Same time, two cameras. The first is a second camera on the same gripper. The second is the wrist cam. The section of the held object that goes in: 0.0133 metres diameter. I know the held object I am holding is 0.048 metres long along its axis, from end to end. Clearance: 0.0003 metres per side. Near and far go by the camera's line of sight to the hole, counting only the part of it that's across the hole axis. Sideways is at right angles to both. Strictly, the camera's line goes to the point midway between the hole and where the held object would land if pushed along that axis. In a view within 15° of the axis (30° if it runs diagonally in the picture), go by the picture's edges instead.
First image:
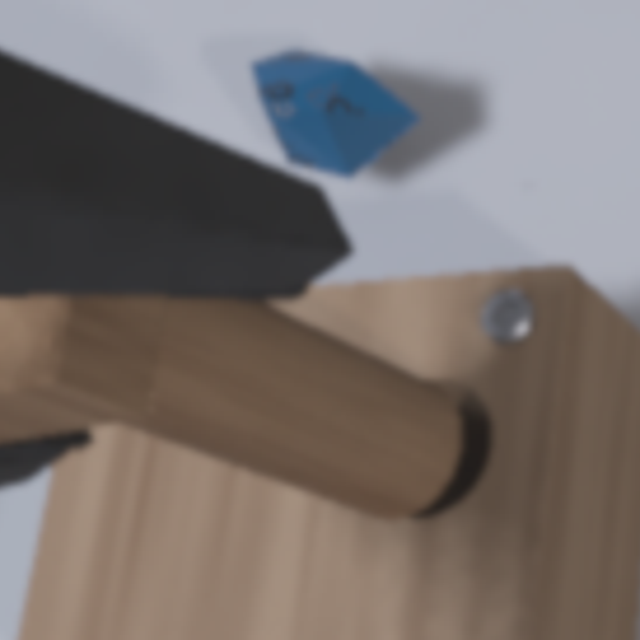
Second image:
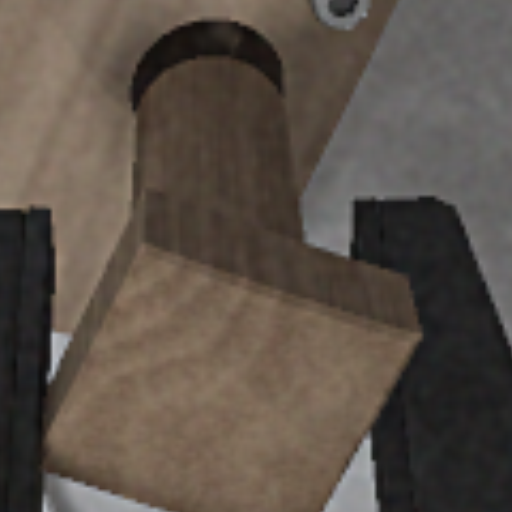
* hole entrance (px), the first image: (426, 447)
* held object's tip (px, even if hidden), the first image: (407, 451)
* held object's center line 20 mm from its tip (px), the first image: (254, 386)
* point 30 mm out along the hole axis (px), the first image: (245, 332)
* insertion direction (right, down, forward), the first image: [0.34, 0.36, 0.87]
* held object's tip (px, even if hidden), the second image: (211, 122)
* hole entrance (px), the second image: (208, 88)
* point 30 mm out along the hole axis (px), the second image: (279, 250)
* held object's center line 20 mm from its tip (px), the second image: (216, 222)
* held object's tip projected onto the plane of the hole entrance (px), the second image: (204, 104)
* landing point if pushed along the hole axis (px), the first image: (427, 463)
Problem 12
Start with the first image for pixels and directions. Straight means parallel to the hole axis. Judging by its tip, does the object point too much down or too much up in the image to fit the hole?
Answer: up
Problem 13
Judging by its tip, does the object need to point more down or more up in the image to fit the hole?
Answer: down
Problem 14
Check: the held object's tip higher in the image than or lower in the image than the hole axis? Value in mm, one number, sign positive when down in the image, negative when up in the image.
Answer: +1.2
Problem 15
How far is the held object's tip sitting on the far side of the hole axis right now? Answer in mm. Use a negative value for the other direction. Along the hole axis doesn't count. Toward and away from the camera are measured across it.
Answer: -1.0
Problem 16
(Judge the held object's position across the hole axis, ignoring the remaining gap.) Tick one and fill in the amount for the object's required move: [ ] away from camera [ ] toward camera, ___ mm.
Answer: Away from camera, 1.0 mm
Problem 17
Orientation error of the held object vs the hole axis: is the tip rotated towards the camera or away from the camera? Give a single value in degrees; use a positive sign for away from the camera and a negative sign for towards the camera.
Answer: -8
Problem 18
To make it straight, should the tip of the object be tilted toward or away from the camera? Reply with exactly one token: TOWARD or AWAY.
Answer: AWAY
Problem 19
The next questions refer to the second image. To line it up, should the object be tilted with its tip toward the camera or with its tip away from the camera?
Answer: Tilt it 6° with its tip toward the camera.
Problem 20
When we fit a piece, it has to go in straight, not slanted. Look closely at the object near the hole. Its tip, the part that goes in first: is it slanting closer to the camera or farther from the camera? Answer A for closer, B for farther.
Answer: B
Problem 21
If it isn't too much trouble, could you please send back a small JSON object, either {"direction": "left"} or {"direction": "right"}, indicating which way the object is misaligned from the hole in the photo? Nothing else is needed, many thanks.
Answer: {"direction": "left"}
